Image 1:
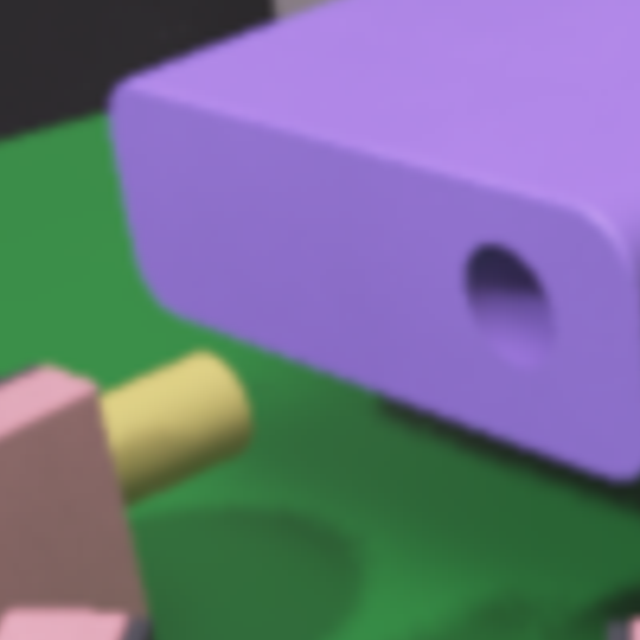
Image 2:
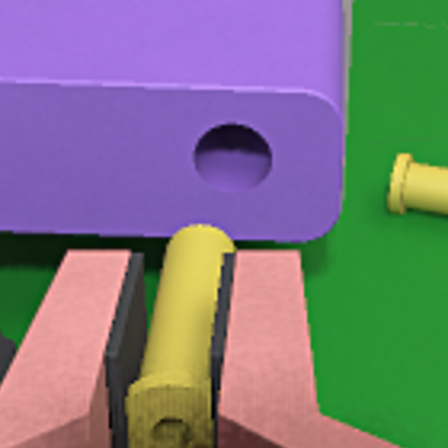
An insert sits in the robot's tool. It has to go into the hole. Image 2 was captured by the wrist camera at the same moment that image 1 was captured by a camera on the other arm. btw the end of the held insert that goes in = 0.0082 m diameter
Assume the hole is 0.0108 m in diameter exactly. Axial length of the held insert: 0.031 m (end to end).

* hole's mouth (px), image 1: (508, 305)
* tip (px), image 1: (217, 405)
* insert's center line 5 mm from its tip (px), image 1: (164, 429)
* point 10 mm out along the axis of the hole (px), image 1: (416, 351)
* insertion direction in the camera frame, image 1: [0.69, -0.33, 0.64]
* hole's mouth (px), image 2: (232, 158)
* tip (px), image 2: (201, 255)
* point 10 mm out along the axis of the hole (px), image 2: (227, 195)
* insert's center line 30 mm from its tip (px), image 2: (173, 424)
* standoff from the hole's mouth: 28.0 mm
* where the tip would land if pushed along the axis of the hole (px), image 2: (221, 142)
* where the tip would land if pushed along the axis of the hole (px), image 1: (491, 272)
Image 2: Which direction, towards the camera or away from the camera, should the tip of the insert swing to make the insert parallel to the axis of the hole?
towards
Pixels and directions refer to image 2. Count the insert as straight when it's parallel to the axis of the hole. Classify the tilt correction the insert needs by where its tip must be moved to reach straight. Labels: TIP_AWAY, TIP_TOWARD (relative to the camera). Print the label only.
TIP_TOWARD
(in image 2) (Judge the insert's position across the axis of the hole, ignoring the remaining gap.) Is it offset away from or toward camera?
Toward
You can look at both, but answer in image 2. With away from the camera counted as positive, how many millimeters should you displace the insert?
2.3 mm
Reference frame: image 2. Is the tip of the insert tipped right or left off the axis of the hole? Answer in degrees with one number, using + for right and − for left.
-0.4
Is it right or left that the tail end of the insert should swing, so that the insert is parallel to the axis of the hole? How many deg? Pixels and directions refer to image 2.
left, 0.4°
